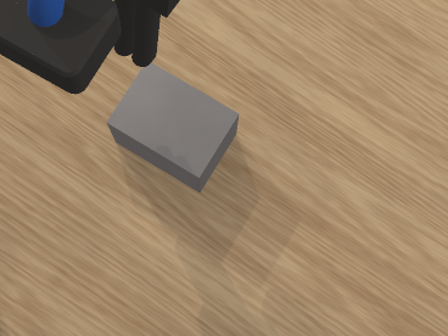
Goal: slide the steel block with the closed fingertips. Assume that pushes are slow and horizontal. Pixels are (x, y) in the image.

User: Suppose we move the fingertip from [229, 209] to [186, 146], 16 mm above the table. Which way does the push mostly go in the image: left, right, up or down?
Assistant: up

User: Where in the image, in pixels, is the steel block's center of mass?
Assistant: [174, 128]

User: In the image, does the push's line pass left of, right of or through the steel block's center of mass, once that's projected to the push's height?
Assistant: Through it

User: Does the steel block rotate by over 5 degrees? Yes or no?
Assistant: No
